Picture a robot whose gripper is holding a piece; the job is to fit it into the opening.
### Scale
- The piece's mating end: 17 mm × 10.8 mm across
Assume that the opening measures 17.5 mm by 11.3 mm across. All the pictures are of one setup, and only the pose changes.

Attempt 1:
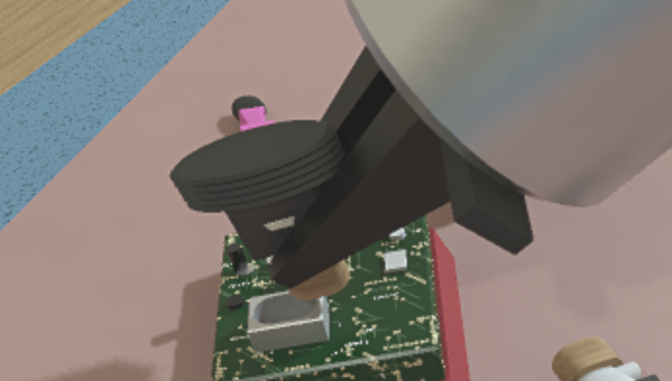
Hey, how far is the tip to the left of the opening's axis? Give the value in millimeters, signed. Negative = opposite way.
-11.0

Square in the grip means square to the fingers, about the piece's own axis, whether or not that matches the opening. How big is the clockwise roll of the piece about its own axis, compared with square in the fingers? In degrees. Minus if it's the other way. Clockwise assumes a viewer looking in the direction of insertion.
0

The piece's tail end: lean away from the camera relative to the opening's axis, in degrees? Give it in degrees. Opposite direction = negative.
-9

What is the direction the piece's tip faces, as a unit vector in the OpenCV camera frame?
[0.26, 0.50, 0.83]

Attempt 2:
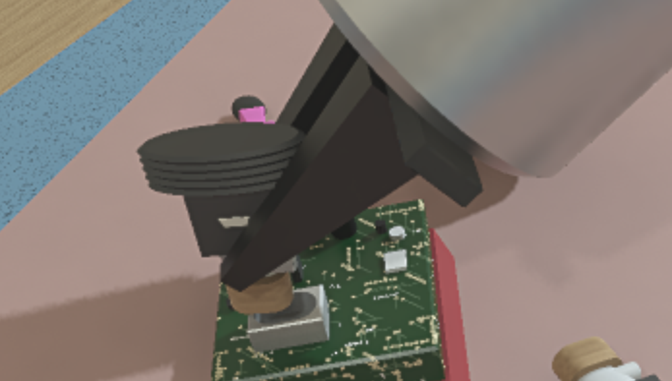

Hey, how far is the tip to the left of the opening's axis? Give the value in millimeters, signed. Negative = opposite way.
+4.8

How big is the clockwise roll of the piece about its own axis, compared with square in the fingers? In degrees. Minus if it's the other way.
+10

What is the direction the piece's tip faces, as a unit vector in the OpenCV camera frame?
[0.11, 0.67, 0.73]
